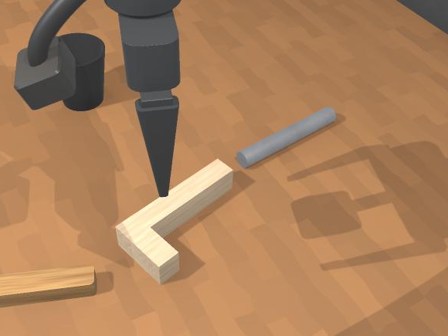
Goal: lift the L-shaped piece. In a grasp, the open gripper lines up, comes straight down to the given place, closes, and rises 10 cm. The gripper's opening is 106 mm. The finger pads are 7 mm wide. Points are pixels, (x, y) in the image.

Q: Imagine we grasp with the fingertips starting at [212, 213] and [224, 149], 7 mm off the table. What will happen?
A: It slips out as the fingers close.
